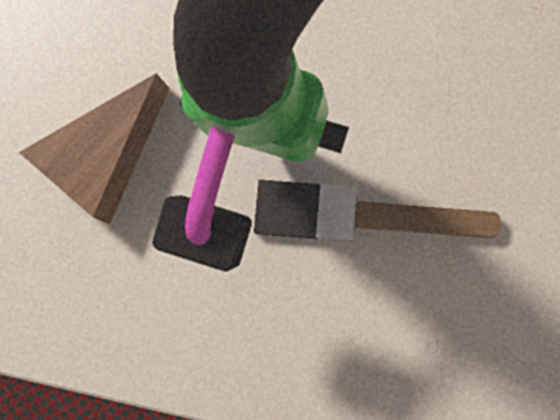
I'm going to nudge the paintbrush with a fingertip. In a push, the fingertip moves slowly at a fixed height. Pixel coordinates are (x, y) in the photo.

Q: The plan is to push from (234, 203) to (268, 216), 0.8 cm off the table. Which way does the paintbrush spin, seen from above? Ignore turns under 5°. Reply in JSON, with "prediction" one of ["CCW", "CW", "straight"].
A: {"prediction": "straight"}
